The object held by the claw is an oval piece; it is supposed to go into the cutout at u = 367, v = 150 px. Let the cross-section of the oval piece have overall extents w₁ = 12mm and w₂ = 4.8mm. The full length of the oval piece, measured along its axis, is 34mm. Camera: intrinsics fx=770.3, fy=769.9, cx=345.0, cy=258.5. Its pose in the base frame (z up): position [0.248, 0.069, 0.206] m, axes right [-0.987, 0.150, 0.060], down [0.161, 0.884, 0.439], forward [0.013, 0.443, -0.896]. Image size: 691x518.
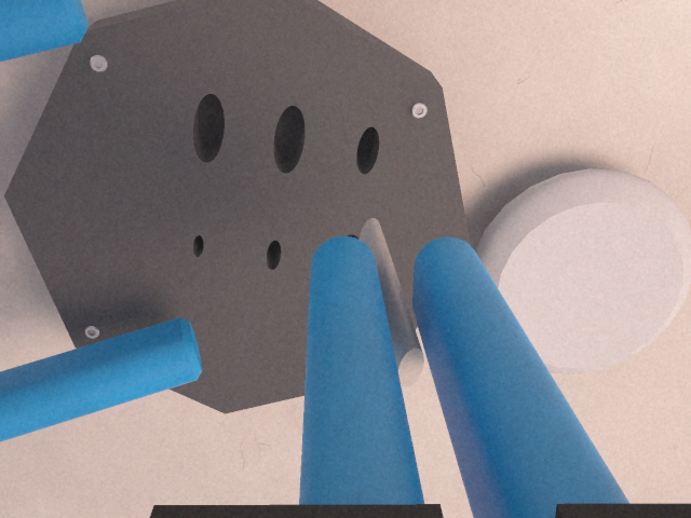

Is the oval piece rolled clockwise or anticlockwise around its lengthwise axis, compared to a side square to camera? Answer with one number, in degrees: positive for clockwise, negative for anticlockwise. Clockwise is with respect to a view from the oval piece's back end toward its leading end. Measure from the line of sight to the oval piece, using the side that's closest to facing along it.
17.0

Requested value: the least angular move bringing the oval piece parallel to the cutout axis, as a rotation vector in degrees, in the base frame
[21, 5, 0]

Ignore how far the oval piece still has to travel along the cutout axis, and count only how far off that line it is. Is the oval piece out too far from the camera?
Yes

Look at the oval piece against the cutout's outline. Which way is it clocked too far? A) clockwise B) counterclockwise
B

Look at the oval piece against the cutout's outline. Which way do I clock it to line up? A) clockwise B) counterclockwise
A

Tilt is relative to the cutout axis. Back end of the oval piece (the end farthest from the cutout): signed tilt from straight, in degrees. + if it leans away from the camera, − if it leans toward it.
21.9°

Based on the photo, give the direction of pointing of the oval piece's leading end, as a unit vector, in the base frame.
[0.09, -0.37, -0.93]

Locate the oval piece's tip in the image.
x=370, y=238

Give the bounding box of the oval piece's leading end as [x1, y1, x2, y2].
[359, 218, 381, 257]

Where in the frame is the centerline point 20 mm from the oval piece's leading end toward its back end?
x=392, y=309

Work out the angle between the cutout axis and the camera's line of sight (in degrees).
18.8°

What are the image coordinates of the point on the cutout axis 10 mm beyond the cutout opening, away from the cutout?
x=371, y=163

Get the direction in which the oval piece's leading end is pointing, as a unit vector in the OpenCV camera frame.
[-0.20, -0.72, 0.67]

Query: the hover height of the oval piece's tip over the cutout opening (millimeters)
39 mm

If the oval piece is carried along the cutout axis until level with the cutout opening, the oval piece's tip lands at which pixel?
x=356, y=175

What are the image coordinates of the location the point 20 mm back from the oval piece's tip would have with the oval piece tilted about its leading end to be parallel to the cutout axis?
x=379, y=282

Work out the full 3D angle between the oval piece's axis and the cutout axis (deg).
22.1°
